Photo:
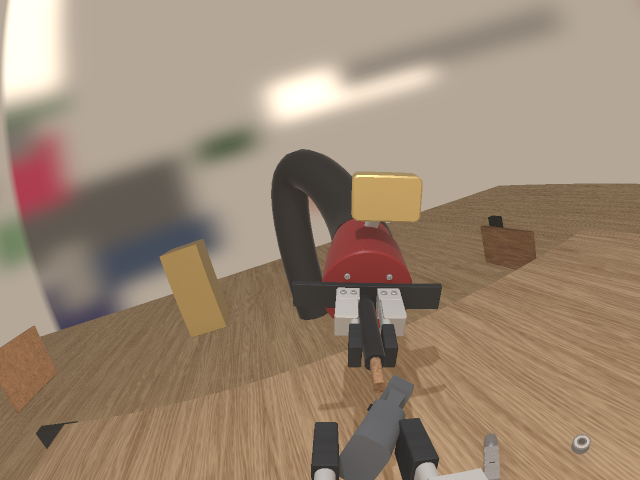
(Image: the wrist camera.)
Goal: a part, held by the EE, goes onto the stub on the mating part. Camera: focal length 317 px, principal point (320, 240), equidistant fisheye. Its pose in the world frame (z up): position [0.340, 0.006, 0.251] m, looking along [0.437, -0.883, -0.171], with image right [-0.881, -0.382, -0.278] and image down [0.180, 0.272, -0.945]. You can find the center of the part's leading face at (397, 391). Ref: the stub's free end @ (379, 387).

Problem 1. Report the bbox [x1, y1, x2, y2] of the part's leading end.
[380, 373, 414, 407]
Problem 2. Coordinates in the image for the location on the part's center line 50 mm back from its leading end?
(376, 433)
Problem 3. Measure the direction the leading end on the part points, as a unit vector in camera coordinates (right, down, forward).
[0.38, 0.11, 0.92]
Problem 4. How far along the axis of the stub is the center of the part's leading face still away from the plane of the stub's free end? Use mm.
7.5 mm
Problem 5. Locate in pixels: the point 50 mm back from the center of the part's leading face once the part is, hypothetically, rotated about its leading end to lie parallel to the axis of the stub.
(414, 472)
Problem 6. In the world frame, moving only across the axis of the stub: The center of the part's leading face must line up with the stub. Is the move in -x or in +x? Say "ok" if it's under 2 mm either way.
+x
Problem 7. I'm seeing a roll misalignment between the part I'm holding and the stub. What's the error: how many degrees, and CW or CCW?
20° CW
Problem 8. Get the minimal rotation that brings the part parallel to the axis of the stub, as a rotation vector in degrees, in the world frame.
[-30, -8, 13]
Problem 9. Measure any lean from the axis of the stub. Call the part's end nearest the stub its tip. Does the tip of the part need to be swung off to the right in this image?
No.
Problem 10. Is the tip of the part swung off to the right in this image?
Yes.
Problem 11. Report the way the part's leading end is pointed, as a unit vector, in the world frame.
[0.09, -0.92, -0.37]
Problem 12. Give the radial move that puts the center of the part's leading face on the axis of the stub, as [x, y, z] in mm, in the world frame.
[8.9, 2.7, -2.3]
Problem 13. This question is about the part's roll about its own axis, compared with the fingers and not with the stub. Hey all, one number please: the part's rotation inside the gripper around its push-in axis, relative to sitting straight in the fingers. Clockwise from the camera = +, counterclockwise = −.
26°
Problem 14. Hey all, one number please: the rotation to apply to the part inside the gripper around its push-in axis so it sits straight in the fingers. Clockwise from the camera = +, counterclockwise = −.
-26°
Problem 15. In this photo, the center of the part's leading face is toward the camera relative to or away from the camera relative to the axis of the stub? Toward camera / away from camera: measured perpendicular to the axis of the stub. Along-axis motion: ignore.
toward
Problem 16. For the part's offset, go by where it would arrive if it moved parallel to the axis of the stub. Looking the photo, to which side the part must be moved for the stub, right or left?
Left
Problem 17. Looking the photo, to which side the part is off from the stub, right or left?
Right
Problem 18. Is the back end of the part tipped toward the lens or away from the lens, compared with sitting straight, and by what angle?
Toward the lens, 31°
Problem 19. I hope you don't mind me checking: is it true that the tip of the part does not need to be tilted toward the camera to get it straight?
No
